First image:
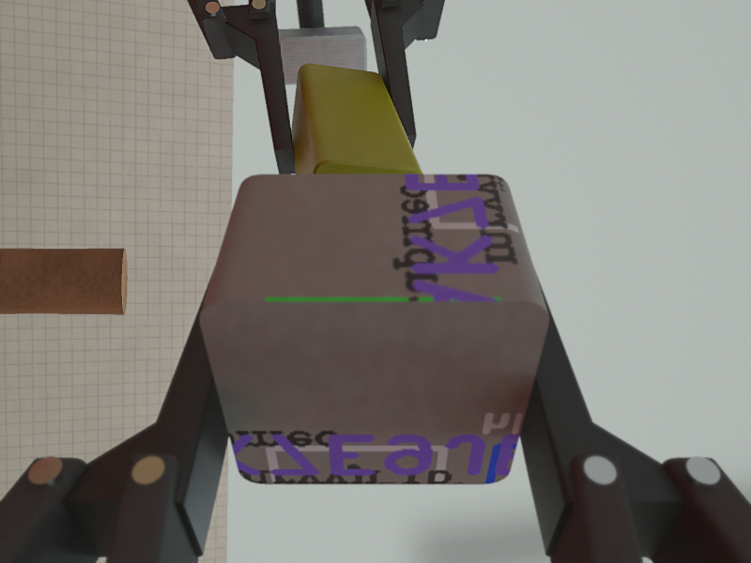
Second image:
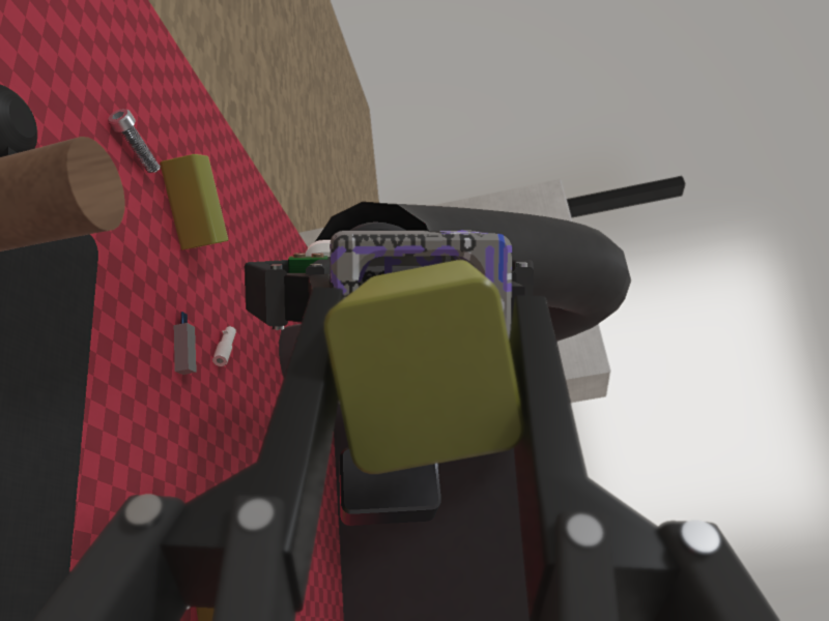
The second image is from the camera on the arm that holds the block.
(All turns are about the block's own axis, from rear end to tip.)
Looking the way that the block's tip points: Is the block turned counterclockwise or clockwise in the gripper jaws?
counterclockwise

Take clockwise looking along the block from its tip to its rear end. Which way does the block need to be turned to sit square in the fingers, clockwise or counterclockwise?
counterclockwise

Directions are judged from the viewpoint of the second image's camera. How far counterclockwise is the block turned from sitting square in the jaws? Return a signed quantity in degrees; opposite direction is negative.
+13
